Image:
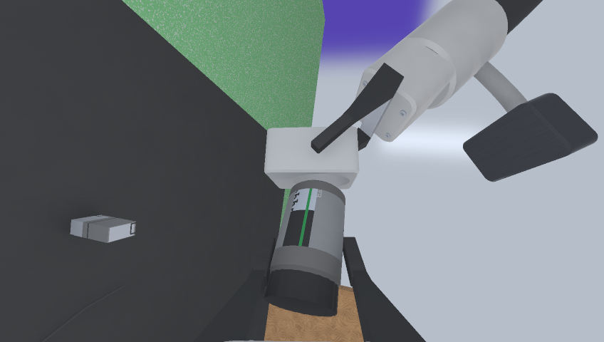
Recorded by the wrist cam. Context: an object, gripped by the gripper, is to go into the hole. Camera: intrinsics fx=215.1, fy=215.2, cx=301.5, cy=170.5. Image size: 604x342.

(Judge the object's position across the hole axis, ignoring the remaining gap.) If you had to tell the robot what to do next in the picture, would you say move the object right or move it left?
I'd say move it right.
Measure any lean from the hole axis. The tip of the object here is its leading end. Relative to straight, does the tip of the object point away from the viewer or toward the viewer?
away
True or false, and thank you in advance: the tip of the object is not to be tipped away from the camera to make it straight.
True
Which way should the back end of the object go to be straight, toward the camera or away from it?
Away from the camera, by 25°.
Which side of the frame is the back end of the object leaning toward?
Left
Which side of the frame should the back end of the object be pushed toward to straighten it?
Right
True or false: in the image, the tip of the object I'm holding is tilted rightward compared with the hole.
True
